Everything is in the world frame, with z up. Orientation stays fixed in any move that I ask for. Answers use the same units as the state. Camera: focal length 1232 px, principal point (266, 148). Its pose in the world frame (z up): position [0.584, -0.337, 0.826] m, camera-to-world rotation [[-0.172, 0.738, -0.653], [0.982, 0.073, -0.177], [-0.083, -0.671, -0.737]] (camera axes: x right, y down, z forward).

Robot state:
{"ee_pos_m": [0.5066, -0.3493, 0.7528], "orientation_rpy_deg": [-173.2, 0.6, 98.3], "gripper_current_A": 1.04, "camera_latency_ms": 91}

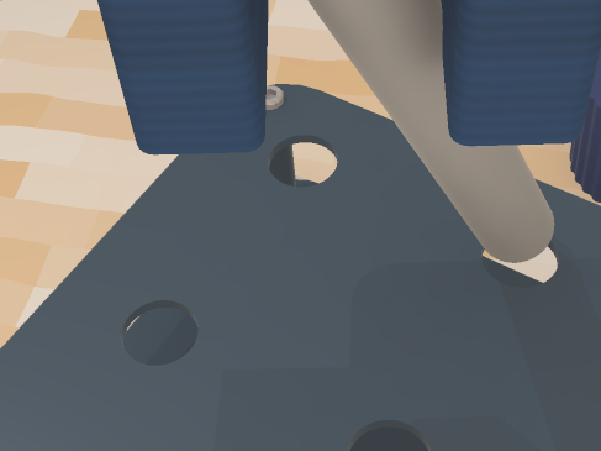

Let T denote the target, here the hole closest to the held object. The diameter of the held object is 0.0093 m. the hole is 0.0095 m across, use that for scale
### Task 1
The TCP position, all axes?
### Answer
[0.5066, -0.3493, 0.7528]
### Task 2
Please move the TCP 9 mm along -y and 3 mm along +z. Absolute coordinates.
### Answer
[0.5066, -0.3583, 0.7558]
